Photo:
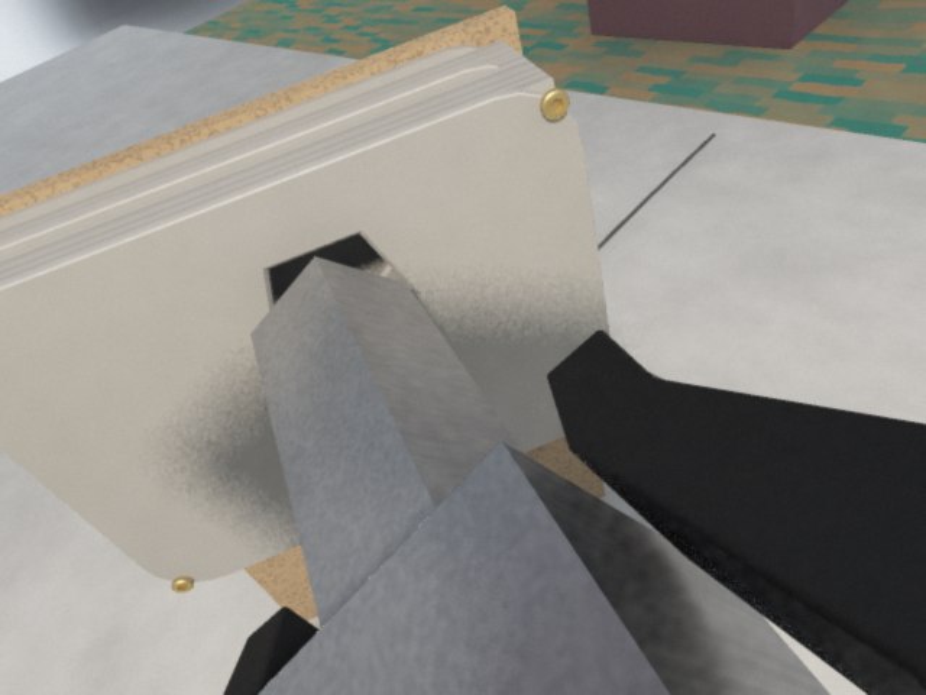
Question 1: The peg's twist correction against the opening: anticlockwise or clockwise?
The twist correction is clockwise.

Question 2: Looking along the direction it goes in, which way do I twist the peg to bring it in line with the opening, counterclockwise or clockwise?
Twist it 28° clockwise.

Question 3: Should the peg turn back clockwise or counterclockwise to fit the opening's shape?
clockwise

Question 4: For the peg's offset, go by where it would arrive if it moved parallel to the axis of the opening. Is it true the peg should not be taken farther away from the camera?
No

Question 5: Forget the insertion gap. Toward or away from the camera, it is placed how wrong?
Too much toward the camera

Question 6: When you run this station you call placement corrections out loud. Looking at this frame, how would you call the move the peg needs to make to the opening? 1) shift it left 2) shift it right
2

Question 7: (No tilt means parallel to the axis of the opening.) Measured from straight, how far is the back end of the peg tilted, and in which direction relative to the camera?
4°, toward the camera

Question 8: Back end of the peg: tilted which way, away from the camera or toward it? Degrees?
Toward the camera, 4°

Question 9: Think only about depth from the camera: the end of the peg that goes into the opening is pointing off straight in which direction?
Away from the camera

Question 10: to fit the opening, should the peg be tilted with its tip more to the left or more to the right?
right

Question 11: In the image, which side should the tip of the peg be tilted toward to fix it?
Right
